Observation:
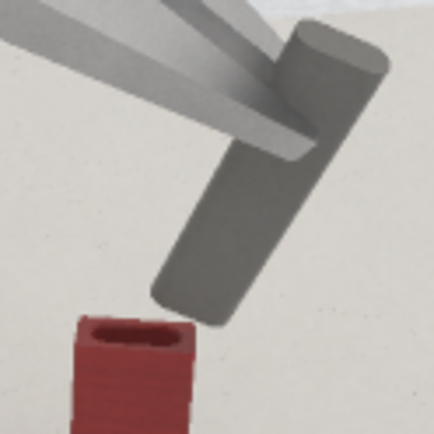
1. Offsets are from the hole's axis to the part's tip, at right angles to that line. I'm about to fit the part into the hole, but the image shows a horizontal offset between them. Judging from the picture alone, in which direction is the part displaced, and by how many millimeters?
Right, 10.4 mm.
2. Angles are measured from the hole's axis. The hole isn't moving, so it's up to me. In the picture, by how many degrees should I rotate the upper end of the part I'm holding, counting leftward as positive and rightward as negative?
18°
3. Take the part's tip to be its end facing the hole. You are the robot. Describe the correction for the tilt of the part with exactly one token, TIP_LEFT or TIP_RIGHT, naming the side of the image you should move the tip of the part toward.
TIP_RIGHT
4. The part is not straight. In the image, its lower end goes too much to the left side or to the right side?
left
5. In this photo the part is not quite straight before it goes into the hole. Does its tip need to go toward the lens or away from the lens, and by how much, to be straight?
Toward the lens, 24°
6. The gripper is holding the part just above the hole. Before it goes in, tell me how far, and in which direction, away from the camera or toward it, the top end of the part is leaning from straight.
24 degrees, toward the camera
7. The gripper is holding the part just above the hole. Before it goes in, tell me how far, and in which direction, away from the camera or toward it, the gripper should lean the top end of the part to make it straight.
24 degrees, away from the camera
